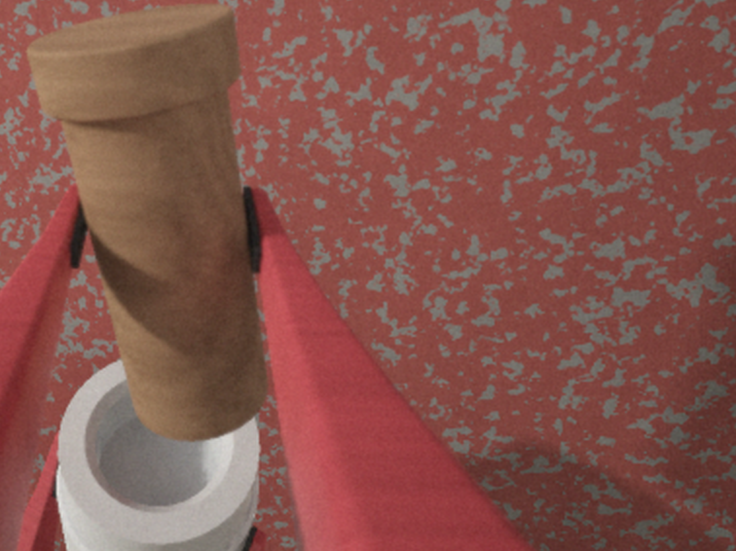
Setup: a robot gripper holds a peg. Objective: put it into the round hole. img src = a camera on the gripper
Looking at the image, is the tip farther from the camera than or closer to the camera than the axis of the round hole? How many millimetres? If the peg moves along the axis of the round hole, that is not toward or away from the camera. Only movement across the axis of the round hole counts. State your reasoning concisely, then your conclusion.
Tip at x=199, y=387, round hole at x=159, y=436
Gap along the axis ≈ 17.7 mm
Pushed straight in, it lands at x=194, y=441
Its miss has a component of 2.7 px closer to the camera
Scale that way ≈ 4.91 px/mm
Offset = 2.7 / 4.91 = 0.5 mm
So: 0.5 mm closer
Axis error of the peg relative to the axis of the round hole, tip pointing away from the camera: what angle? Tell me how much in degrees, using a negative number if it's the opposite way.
-14
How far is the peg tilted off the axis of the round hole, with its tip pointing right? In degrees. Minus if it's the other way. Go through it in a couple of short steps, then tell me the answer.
Tip at x=199, y=387
50 mm back along its center line: x=146, y=114
If it were straight, that would be at x=221, y=150
The difference has a component of 78.3 px left
At about 7.57 px/mm, that's 78.3 / 7.57 = 10.3 mm
Its rear end leans asin(10.3 / 50) = 12° that way, so its tip points right
So: +12
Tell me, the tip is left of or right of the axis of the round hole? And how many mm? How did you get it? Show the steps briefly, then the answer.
Tip at x=199, y=387, round hole at x=159, y=436
Gap along the axis ≈ 17.7 mm
Pushed straight in, it lands at x=194, y=441
Its miss has a component of 35.9 px right
Scale that way ≈ 5.22 px/mm
Offset = 35.9 / 5.22 = 6.9 mm
So: 6.9 mm right
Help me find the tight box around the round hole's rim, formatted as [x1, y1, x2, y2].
[95, 381, 222, 500]
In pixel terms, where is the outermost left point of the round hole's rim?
x=95, y=431
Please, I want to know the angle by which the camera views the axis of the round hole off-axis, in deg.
30
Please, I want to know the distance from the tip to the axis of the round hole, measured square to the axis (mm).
6.9
